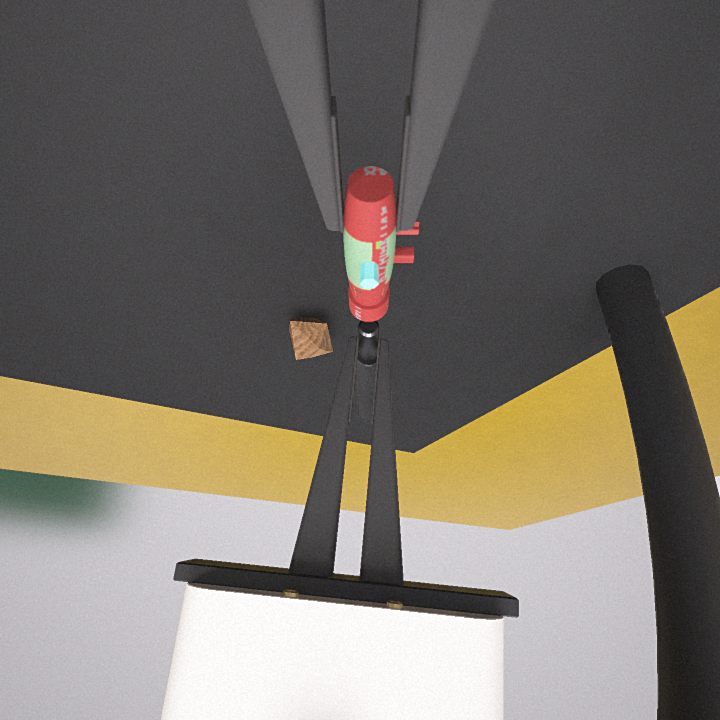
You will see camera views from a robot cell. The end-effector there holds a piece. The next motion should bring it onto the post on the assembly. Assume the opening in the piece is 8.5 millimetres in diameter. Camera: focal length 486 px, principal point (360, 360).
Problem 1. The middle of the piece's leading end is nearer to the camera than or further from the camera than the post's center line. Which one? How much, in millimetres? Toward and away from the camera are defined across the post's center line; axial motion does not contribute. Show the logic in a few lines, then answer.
Leading end at (368, 304), post at (368, 326)
Gap along the axis ≈ 24.2 mm
Pushed straight on, it lands at (368, 334)
Its miss has a component of 8.7 px nearer to the camera
Scale that way ≈ 2.36 px/mm
Offset = 8.7 / 2.36 = 3.7 mm
Answer: nearer, 3.7 mm
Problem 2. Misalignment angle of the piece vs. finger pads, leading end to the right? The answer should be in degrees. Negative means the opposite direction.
0
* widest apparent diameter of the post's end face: 17 px
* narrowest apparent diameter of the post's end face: 15 px
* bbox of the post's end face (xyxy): [360, 318, 377, 333]
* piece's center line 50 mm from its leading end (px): (370, 203)
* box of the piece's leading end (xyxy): [349, 287, 388, 321]
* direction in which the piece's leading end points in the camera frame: [0.01, 0.38, 0.92]
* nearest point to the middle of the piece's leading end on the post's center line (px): (368, 294)
